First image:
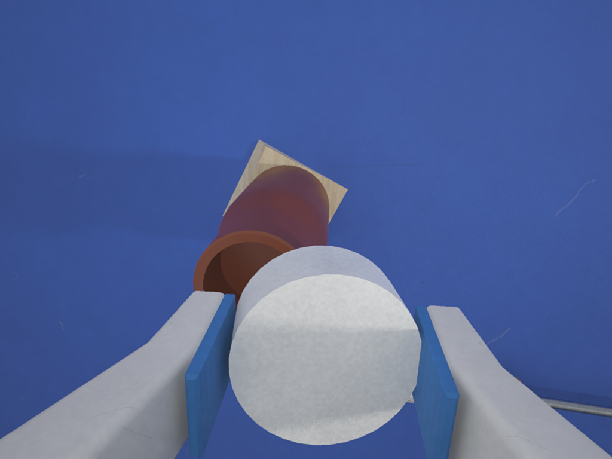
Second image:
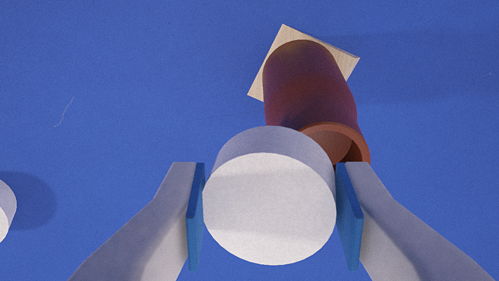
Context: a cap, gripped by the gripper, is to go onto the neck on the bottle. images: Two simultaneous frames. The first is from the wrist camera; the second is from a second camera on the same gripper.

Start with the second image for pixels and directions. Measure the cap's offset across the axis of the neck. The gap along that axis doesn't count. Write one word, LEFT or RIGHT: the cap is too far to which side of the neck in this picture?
LEFT

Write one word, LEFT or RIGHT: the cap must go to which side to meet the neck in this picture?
RIGHT

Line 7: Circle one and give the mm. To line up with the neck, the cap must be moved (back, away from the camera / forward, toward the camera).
Back, away from the camera, 4.2 mm

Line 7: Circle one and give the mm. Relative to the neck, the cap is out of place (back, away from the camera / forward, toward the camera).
Forward, toward the camera, 4.2 mm
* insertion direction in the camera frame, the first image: [0.06, -0.29, 0.96]
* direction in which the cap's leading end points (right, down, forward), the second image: [0.14, -0.46, 0.88]
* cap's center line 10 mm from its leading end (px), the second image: (269, 203)
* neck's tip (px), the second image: (323, 165)
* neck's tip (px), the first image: (252, 289)
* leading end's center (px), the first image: (318, 323)
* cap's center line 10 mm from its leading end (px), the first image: (324, 352)
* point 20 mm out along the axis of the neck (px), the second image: (335, 207)
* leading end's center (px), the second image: (273, 180)
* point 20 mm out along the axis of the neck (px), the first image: (231, 338)
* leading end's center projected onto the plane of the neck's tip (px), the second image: (271, 160)

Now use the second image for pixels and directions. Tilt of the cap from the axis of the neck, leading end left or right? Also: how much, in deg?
right, 8°

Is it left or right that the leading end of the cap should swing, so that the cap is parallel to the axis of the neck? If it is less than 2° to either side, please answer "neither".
left
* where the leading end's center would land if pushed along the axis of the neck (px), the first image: (320, 299)

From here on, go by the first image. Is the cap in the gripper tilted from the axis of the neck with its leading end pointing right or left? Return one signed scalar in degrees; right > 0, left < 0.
-8

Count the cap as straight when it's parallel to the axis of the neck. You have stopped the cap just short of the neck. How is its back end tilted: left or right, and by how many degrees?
Right, 8°
